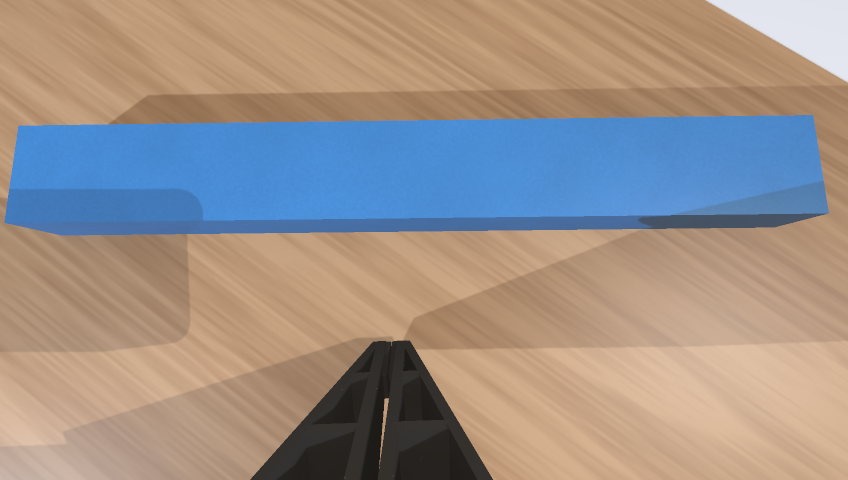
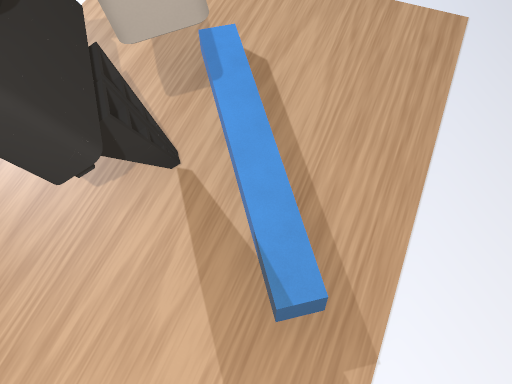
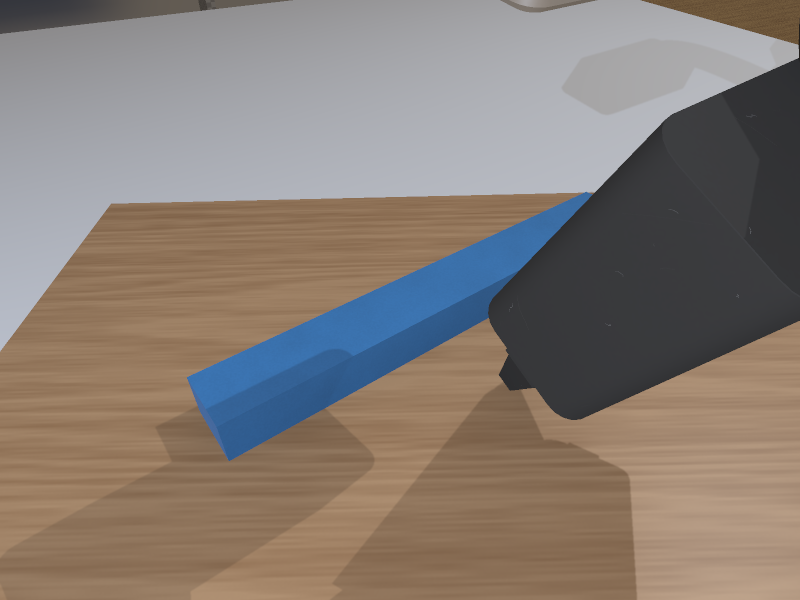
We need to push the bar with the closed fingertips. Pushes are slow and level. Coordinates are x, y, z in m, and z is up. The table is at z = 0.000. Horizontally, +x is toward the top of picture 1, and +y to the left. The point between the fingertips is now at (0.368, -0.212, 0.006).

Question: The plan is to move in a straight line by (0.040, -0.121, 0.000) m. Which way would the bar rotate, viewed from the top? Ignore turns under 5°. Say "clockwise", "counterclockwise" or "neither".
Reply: neither

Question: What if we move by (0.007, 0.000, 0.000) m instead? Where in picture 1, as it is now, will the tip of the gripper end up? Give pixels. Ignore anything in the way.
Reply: (392, 326)

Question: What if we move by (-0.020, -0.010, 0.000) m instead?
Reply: (430, 431)
